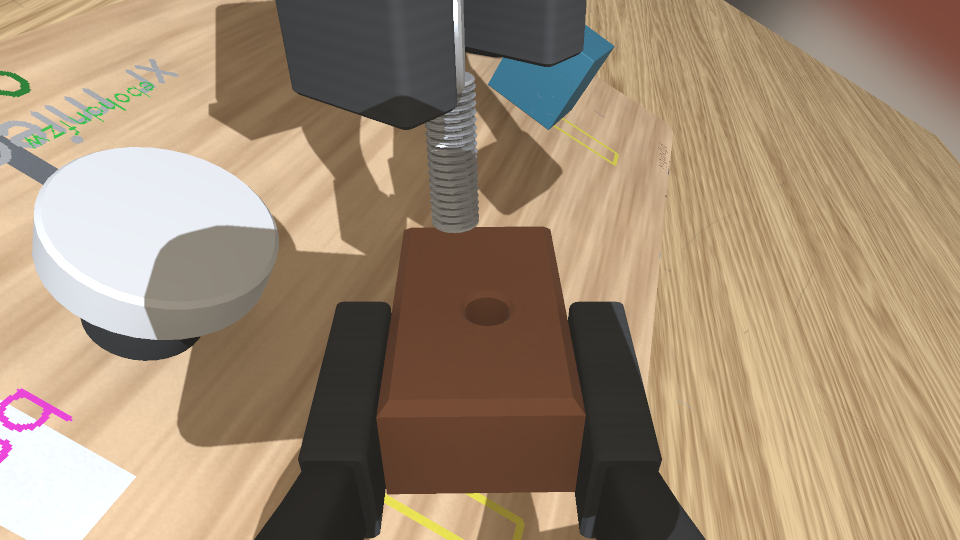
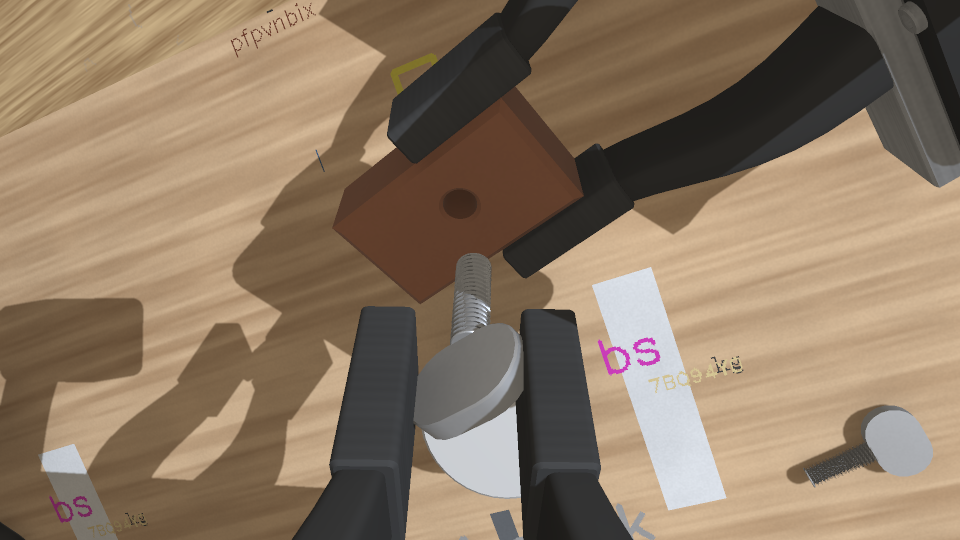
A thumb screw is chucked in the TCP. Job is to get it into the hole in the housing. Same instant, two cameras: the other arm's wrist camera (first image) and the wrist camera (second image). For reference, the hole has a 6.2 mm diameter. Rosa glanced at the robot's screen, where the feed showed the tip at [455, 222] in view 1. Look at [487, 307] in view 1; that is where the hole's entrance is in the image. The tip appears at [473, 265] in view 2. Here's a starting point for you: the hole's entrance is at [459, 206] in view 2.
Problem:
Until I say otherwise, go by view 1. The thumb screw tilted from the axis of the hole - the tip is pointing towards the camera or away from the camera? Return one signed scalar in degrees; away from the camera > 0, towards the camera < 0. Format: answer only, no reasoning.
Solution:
-3
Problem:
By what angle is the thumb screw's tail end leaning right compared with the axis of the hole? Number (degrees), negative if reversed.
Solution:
-1
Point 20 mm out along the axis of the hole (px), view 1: [488, 177]
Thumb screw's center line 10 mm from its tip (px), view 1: [451, 146]
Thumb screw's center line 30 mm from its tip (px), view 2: [466, 412]
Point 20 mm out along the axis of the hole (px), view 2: [457, 274]
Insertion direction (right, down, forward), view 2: [0.00, -0.60, 0.80]
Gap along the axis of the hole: 14 mm
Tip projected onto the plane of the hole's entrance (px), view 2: [474, 220]
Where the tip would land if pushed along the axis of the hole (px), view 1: [458, 308]
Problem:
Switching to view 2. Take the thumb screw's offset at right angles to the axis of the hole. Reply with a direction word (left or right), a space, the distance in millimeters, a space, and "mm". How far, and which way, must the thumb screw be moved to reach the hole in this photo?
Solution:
left 3 mm
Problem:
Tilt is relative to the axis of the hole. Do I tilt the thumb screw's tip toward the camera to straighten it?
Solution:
No.
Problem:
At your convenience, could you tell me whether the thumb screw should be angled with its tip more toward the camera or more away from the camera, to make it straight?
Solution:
Away
